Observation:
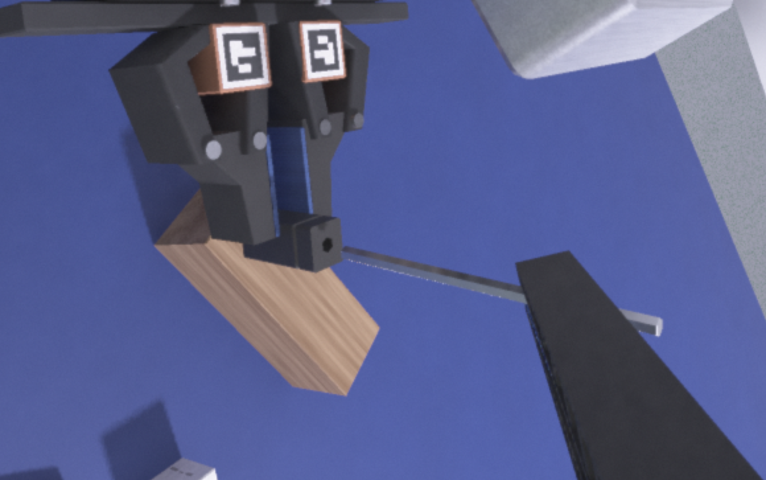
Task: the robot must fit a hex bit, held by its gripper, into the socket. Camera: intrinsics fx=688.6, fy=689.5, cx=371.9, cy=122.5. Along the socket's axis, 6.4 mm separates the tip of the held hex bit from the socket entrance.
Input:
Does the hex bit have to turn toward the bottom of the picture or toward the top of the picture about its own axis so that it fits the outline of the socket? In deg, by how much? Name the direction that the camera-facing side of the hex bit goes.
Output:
Can't tell exactly from this view: probably between 7° up and 26° down. I'd look again from closer, or from another side.
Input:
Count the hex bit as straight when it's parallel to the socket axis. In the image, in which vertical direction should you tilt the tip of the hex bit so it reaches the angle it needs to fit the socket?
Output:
Down
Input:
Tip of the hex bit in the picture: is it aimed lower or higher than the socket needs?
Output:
higher
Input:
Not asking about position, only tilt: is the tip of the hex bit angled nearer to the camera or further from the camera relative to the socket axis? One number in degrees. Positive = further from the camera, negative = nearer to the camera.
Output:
-1
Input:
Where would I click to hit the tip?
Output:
[344, 252]
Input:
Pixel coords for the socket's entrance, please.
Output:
[327, 244]
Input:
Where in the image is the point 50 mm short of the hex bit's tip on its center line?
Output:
[517, 293]
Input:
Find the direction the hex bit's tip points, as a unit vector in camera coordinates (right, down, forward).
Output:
[-0.78, -0.06, 0.62]
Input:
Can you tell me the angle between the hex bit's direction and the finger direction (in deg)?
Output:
52°
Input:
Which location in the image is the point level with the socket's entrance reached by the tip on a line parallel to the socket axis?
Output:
[326, 249]
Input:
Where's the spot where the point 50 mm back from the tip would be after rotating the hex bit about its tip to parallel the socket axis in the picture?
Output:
[516, 283]
